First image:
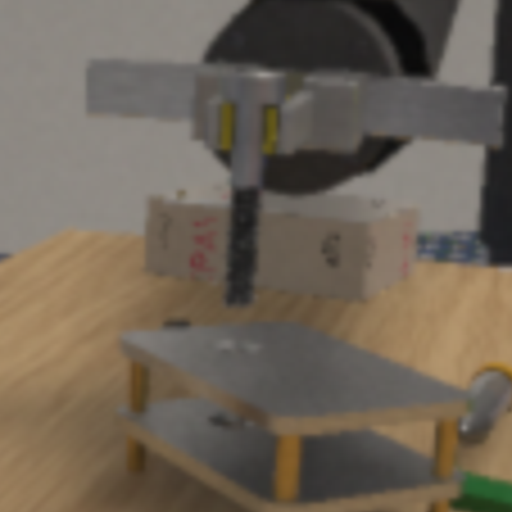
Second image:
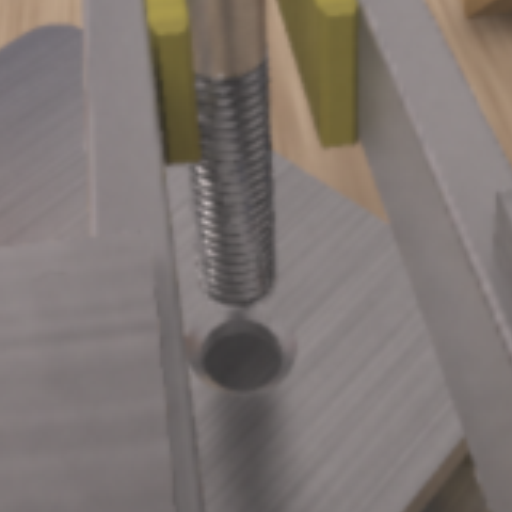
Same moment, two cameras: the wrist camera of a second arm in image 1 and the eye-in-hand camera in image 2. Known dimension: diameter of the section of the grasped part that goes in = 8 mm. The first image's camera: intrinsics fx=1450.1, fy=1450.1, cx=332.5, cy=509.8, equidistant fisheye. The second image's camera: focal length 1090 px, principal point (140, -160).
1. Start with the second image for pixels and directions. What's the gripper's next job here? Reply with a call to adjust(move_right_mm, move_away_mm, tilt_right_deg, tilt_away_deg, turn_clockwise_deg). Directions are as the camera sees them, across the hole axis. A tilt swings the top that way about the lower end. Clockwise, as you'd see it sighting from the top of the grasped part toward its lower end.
adjust(0.0, 0.2, 0, 0, 0)
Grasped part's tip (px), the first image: (238, 305)
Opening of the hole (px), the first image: (236, 346)
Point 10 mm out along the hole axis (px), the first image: (238, 305)
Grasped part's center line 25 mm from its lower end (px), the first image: (245, 201)
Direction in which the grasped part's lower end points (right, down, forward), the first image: [-0.08, 0.94, 0.33]
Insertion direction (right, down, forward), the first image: [-0.08, 0.94, 0.33]
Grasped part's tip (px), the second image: (237, 279)
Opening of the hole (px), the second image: (240, 344)
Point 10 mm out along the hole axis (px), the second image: (236, 277)
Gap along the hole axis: 10.0 mm
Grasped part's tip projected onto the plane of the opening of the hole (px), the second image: (241, 346)
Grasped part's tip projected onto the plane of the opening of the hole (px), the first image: (236, 346)
